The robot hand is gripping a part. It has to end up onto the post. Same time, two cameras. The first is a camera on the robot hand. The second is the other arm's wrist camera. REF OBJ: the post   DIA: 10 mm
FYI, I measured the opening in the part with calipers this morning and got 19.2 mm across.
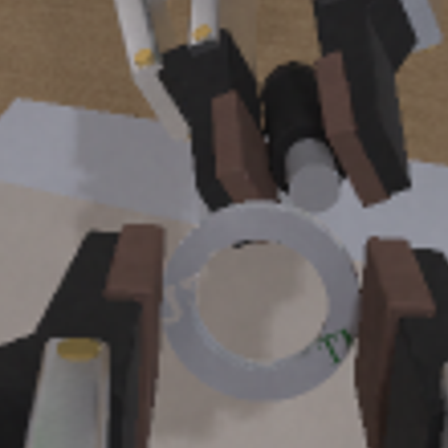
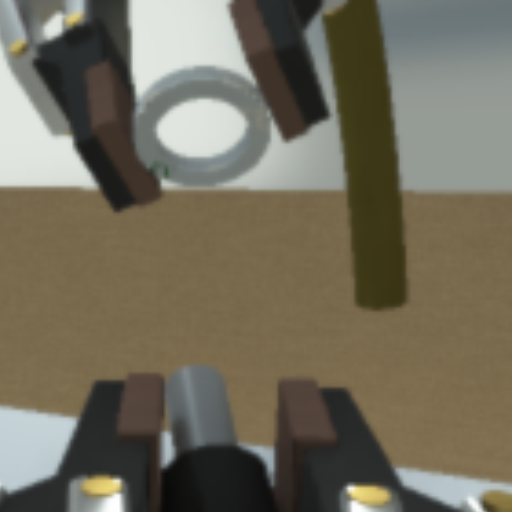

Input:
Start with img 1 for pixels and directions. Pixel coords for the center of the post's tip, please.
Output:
(315, 188)
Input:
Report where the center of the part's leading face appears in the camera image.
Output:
(262, 296)
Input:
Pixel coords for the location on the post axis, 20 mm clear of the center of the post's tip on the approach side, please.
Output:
(322, 221)
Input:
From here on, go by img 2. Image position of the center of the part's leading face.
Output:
(202, 136)
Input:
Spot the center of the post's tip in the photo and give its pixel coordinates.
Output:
(194, 386)
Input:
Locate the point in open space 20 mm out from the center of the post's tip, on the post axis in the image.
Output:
(180, 306)
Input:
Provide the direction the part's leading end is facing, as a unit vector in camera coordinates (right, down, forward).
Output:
[0.04, 0.74, -0.67]
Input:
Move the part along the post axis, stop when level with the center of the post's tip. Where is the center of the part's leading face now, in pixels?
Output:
(256, 351)
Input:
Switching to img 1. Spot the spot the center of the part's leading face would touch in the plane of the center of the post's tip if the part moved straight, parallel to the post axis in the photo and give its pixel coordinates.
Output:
(255, 174)
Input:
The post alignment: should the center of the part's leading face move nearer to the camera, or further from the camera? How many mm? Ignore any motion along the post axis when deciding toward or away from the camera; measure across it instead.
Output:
4.5 mm further
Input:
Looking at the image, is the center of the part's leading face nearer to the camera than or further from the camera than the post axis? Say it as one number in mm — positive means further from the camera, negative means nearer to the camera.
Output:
-4.5
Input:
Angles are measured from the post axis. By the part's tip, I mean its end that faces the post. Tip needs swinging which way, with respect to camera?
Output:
Toward the camera.
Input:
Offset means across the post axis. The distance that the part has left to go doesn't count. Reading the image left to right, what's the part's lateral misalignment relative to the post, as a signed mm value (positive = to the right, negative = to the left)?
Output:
-11.1 mm
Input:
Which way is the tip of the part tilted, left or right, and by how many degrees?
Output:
Right, 6 degrees
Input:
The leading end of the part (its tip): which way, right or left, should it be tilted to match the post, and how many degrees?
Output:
Left, 6°
